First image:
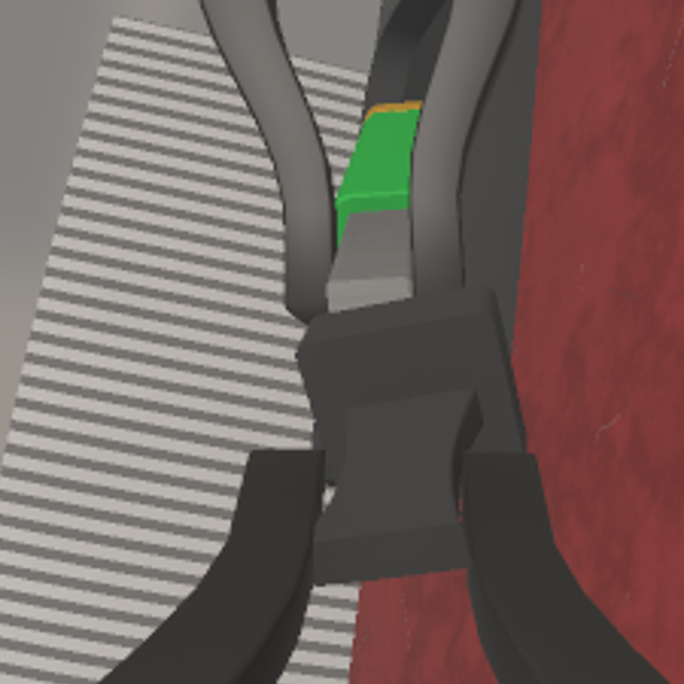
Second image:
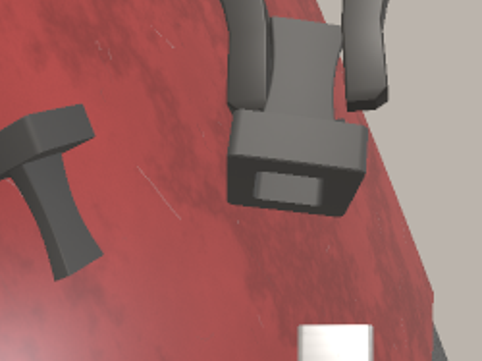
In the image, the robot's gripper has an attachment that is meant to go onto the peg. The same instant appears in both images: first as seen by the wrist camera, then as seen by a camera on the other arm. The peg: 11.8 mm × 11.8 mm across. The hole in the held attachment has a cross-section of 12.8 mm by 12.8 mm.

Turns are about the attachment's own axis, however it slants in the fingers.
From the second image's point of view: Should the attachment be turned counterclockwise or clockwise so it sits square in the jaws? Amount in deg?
Counterclockwise, 15 degrees
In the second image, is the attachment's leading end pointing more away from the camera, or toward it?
Toward
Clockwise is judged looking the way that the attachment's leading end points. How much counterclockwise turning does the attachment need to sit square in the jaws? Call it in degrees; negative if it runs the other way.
-15
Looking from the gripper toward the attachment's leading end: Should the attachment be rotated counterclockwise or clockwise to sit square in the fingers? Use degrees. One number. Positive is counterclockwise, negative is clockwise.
-15
